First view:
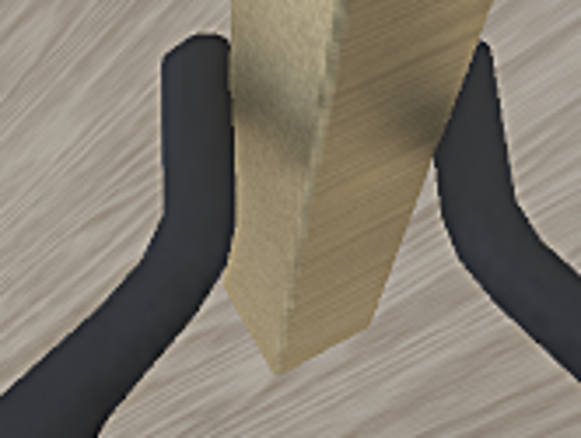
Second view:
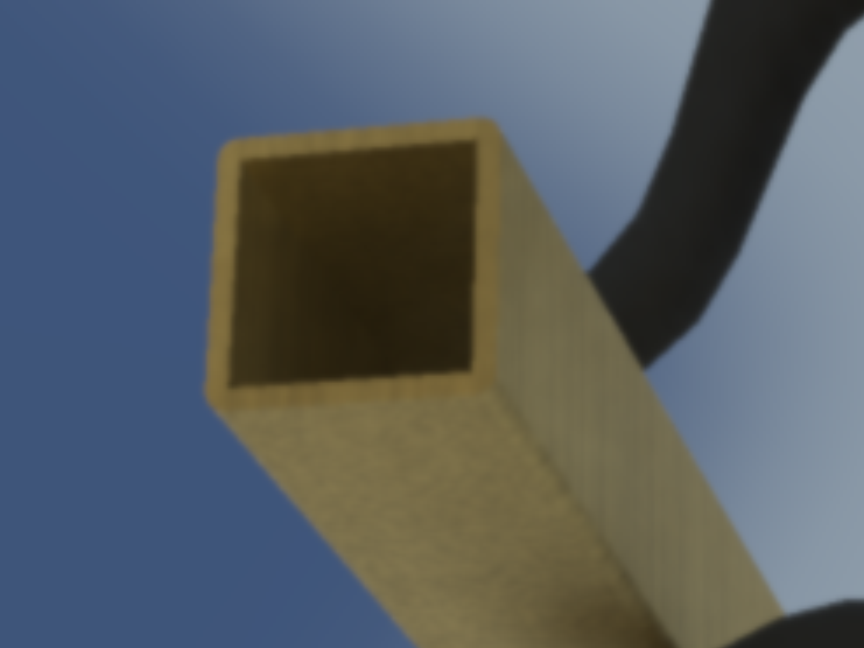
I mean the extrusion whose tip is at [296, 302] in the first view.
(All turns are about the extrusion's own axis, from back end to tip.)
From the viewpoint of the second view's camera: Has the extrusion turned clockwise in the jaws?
yes
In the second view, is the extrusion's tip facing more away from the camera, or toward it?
toward
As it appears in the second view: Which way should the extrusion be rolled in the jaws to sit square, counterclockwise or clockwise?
counterclockwise
